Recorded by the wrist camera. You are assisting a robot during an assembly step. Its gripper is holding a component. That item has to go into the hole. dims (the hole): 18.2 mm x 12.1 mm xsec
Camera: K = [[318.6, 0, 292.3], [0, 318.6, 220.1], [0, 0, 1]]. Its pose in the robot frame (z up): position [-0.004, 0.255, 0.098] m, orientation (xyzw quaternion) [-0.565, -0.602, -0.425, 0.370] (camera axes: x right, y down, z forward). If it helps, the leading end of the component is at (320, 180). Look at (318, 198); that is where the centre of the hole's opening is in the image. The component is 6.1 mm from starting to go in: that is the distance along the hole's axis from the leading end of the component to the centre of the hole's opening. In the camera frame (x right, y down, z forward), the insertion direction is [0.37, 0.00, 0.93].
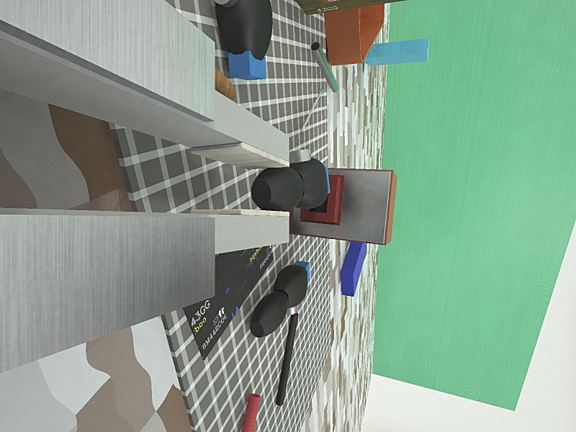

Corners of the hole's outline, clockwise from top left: (311, 184), (328, 185), (325, 212), (309, 210)
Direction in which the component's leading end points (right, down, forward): [0.38, -0.18, 0.91]
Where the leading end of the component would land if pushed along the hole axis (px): (323, 181)

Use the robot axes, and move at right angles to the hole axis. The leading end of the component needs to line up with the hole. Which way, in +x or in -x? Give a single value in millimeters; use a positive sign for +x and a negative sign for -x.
+12.0

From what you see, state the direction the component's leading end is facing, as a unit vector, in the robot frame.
[-0.18, 0.98, 0.01]

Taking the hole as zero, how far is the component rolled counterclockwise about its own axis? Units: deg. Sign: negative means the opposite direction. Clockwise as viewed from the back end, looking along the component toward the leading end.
+9

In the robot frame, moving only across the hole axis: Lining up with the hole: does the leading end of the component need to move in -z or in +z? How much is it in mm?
-z, 2.4 mm

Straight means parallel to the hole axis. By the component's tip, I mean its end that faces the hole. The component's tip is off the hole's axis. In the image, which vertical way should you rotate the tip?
Down

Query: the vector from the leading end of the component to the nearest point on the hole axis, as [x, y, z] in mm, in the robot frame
[12.0, 0.0, -2.4]
